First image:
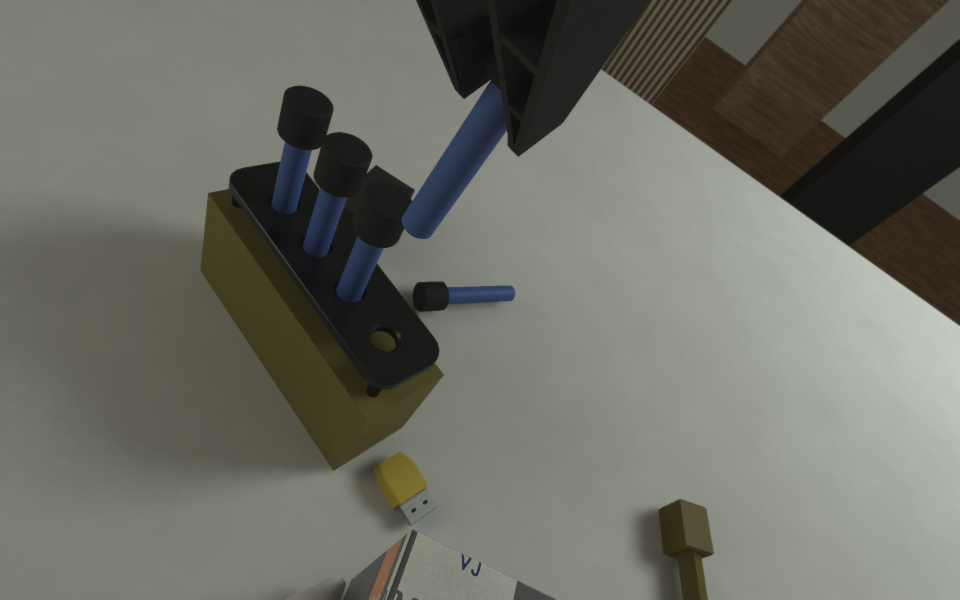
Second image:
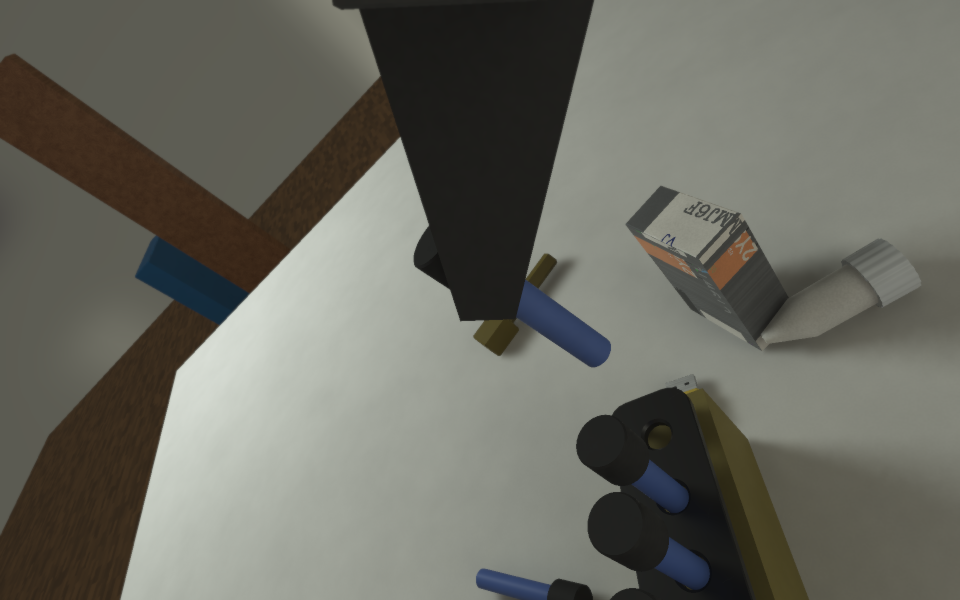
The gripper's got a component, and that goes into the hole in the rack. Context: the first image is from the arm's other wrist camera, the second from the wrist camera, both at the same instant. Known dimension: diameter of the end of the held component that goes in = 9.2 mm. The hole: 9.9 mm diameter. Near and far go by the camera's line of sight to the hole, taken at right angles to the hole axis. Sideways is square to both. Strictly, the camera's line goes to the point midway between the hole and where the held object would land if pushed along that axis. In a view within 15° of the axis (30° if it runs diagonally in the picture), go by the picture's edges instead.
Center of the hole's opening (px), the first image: [385, 337]
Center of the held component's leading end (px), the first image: [415, 228]
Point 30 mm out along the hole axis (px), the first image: [414, 287]
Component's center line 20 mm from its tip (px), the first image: [452, 174]
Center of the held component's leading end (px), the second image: [600, 354]
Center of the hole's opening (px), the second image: [656, 434]
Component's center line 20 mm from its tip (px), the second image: [552, 320]
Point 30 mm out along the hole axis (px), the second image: [615, 397]
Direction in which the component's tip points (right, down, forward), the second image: [0.74, 0.48, 0.48]
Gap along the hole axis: 57.2 mm
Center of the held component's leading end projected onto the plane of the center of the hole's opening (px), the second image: [684, 434]
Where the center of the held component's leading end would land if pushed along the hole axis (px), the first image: [358, 340]

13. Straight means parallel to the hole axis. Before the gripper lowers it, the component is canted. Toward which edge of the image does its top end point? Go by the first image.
Right

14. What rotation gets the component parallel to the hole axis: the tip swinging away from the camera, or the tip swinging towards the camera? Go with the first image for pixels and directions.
Away

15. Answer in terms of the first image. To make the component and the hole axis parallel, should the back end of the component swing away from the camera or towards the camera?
Towards

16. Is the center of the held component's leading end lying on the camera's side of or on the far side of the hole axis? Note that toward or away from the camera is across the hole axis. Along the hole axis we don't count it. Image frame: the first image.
Camera's side

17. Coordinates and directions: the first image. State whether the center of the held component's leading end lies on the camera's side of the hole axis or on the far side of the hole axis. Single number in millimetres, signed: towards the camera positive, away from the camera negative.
6.2
